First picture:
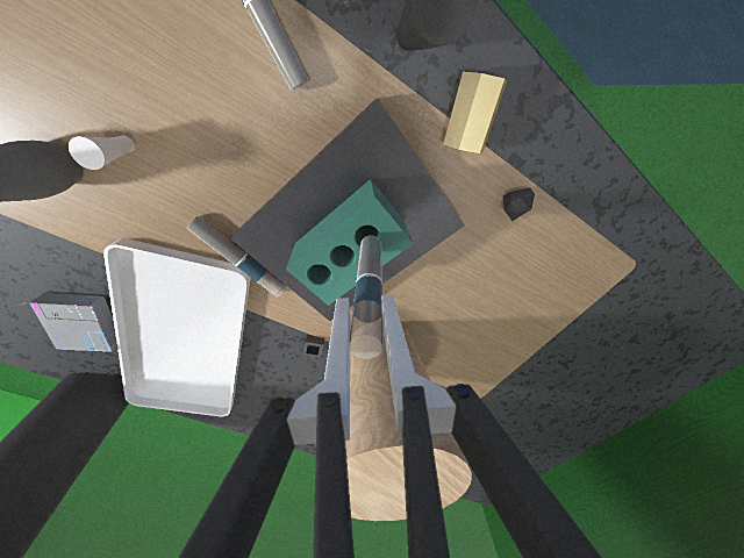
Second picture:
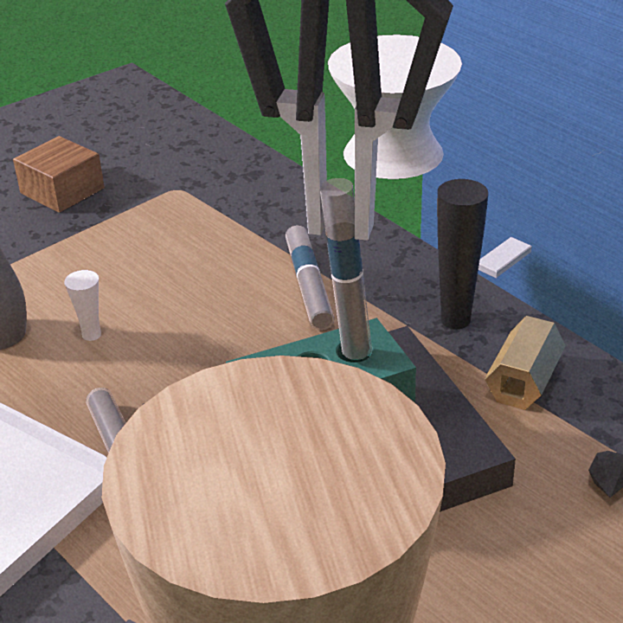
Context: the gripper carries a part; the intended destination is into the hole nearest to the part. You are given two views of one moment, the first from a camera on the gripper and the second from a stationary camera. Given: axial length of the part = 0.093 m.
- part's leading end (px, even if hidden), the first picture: (371, 244)
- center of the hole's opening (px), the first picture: (367, 237)
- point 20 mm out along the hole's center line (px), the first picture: (369, 250)
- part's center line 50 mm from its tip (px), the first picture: (369, 287)
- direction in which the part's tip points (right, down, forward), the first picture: [0.02, -0.57, 0.82]
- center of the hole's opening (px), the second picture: (354, 350)
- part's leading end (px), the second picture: (357, 351)
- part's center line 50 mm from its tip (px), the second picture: (346, 267)
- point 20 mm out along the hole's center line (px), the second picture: (354, 317)
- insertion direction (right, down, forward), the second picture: [0.03, 0.80, 0.60]
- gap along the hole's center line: 3.2 mm
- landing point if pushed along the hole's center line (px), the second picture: (357, 356)
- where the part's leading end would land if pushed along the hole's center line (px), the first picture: (371, 242)
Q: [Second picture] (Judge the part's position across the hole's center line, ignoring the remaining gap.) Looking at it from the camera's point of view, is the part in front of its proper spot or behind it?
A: front
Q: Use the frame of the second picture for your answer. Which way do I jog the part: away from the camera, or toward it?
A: away
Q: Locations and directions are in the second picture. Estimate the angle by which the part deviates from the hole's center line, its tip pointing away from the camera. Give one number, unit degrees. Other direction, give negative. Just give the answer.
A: 1
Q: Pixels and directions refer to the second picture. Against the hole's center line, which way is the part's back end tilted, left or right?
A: left
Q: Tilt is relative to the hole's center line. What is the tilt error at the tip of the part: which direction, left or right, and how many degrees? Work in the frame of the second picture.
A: Right, 5°
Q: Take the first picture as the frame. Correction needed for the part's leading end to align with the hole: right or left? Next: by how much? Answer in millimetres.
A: left, 2.0 mm
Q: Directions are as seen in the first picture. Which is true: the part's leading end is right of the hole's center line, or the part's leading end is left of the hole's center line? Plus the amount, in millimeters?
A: right, 2.0 mm
